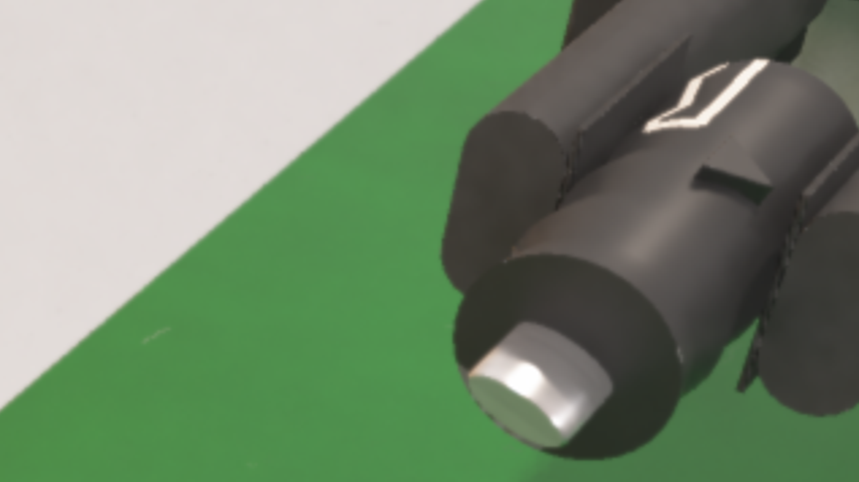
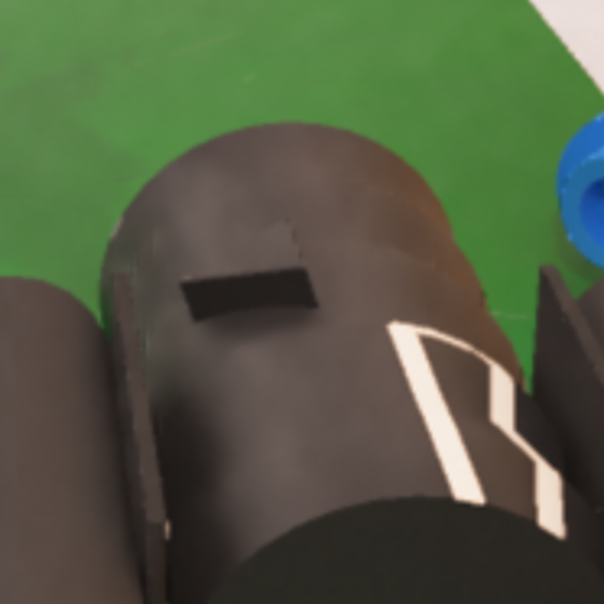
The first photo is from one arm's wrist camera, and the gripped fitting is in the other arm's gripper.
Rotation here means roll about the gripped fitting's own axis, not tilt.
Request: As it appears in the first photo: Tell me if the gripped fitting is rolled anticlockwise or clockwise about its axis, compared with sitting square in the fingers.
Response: clockwise
